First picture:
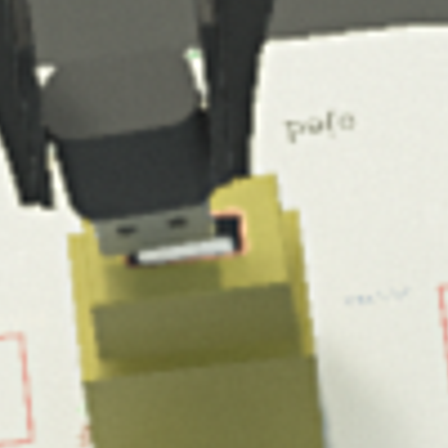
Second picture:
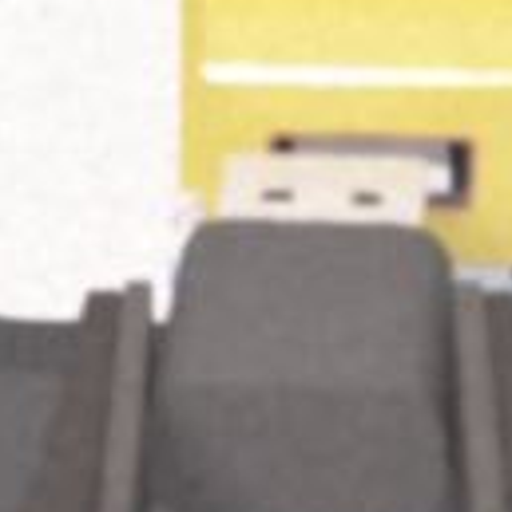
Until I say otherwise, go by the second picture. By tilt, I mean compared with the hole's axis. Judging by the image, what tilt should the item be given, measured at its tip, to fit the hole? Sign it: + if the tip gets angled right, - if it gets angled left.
-3.6°

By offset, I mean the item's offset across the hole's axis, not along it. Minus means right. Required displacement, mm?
-2.8 mm

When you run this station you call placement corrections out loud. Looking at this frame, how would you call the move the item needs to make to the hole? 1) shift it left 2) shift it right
2
